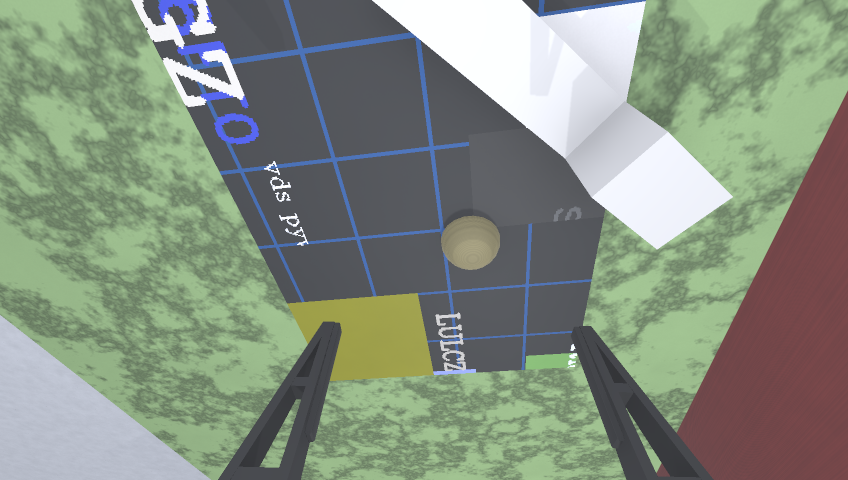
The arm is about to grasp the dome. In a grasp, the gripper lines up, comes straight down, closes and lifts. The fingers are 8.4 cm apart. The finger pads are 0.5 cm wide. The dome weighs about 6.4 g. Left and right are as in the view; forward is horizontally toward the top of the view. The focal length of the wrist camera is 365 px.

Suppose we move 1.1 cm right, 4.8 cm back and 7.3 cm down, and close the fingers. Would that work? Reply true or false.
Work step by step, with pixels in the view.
Open fingertips: [395, 283] and [534, 285]
Their height above the table: 1.2 cm
Way in: clear.
Between the pads: nothing. They close 0.9 cm to the side of it.
Answer: false

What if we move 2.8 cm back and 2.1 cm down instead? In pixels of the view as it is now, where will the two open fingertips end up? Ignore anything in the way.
[357, 330] and [542, 333]

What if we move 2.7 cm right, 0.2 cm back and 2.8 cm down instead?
[416, 279] and [613, 282]

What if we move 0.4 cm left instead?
[329, 326] and [559, 330]

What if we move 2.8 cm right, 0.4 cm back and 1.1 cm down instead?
[418, 313] and [632, 316]

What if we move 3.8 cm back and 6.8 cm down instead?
[373, 276] and [519, 279]

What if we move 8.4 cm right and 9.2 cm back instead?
[527, 446] and [692, 450]

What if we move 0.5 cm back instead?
[343, 335] and [568, 339]
